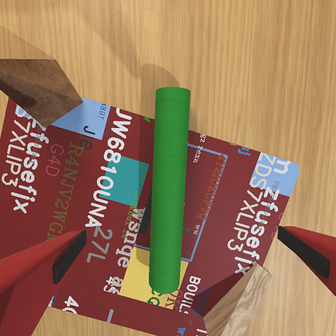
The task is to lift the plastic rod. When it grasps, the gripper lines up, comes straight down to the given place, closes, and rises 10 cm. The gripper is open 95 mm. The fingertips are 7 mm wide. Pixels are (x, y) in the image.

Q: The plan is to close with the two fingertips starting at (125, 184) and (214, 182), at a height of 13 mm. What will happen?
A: It's held firmly, and lifts cleanly.
